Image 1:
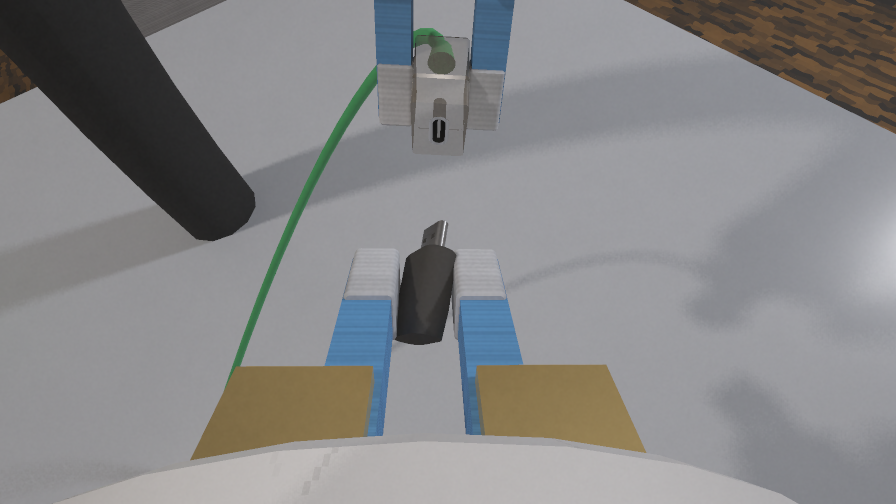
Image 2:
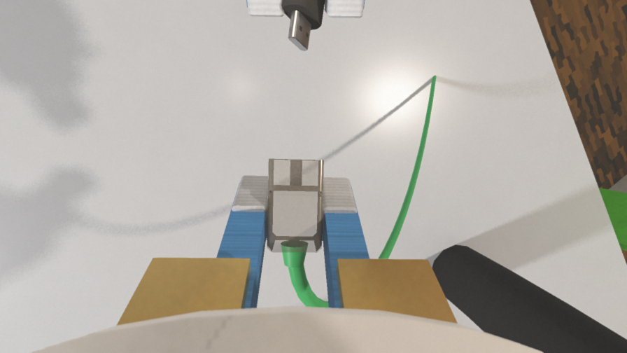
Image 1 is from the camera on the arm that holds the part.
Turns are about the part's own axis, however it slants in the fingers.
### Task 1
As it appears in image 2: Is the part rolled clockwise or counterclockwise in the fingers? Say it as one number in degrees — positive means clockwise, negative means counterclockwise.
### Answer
-29

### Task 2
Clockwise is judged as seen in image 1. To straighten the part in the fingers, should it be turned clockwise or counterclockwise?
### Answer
Counterclockwise

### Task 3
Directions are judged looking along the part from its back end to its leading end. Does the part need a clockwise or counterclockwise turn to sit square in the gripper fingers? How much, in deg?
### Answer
29° counterclockwise

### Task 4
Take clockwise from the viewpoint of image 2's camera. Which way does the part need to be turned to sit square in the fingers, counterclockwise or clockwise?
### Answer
Clockwise

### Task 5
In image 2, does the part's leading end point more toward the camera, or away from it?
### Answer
Toward
